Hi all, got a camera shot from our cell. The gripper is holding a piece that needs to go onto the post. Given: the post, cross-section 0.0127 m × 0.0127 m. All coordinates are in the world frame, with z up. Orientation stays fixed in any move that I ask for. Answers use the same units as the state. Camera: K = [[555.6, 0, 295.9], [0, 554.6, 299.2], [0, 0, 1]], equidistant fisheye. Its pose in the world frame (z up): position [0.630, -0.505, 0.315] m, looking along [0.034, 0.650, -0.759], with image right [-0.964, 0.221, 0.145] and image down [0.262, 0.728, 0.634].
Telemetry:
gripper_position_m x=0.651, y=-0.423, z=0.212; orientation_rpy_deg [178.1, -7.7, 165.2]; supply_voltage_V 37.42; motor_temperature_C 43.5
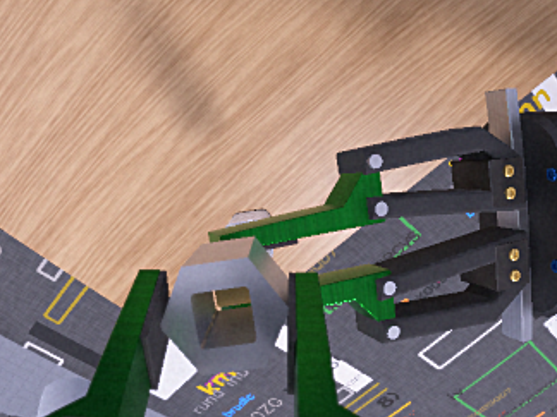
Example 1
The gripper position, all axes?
x=0.651, y=-0.423, z=0.212
